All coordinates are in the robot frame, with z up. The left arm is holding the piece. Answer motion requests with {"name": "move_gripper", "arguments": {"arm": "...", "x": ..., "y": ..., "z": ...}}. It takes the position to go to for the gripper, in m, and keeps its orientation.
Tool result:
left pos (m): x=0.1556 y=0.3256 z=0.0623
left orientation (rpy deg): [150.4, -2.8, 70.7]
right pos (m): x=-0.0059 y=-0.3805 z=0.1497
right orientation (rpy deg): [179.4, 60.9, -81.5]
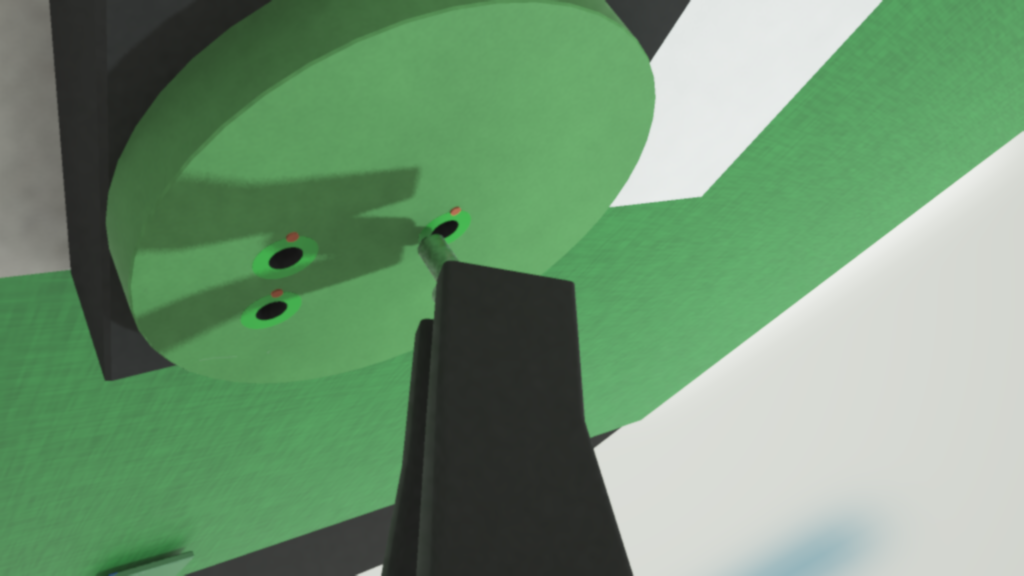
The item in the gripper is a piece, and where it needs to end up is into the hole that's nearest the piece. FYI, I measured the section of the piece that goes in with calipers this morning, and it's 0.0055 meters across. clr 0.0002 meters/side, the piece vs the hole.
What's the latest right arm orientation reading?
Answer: [179.4, 60.9, -81.5]
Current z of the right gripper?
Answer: 0.1497 m
